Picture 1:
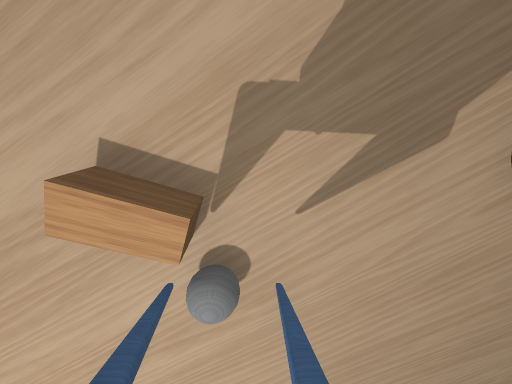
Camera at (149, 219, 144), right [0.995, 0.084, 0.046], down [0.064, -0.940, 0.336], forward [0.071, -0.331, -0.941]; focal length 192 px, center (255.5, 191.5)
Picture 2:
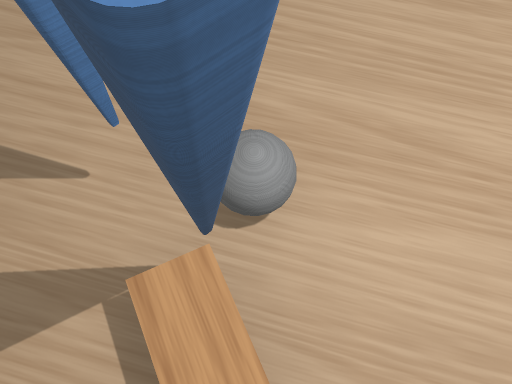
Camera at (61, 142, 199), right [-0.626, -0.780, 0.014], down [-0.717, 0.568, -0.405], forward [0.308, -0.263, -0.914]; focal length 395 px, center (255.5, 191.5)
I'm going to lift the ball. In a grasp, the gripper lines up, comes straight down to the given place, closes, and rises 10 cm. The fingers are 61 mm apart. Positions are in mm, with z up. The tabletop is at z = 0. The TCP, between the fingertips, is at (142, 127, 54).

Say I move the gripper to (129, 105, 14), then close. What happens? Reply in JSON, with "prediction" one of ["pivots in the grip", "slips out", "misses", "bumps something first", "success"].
{"prediction": "slips out"}

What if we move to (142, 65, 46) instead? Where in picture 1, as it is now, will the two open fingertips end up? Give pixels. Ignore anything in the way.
(182, 341) and (264, 340)

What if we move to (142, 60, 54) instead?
(179, 358) and (264, 356)

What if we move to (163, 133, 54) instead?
(209, 277) and (310, 277)

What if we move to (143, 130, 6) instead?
(194, 235) and (268, 237)

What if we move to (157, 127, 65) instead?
(195, 301) and (305, 300)

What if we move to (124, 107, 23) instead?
(164, 272) and (244, 272)

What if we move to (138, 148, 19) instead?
(182, 223) and (266, 225)
